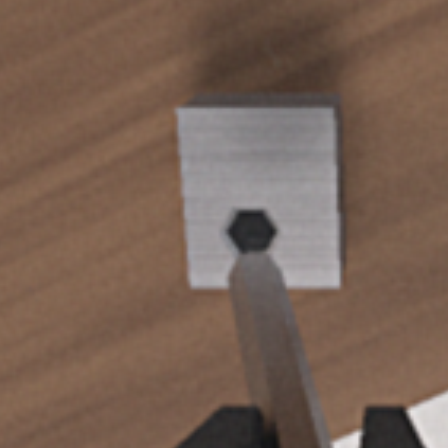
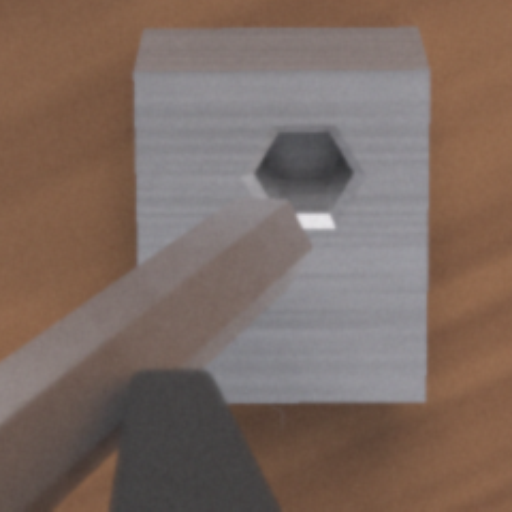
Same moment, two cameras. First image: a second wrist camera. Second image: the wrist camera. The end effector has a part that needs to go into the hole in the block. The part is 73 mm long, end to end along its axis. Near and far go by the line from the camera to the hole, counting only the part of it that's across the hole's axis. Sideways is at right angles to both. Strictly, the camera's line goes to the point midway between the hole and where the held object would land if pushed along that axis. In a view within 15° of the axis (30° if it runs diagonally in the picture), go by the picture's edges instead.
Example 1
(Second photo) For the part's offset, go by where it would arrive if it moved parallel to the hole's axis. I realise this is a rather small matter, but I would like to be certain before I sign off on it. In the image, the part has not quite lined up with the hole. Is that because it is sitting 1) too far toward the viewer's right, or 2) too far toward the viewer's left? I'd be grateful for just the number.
2
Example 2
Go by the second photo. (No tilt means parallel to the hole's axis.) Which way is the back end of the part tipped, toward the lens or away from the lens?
Toward the lens
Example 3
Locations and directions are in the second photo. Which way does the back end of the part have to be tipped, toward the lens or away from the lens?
Away from the lens
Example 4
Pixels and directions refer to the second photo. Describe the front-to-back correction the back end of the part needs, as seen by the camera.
Leaning away from the camera
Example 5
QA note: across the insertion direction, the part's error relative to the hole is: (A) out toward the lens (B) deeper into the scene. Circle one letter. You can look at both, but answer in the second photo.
A
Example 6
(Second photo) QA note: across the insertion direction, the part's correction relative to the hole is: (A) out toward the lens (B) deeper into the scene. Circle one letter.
B
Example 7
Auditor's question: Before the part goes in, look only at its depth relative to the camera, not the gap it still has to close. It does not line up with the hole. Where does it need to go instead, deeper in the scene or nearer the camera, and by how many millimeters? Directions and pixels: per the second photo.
Deeper in the scene, 0.8 mm
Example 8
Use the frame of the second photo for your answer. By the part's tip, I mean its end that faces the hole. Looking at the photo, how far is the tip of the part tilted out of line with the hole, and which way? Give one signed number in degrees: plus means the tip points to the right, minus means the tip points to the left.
16°
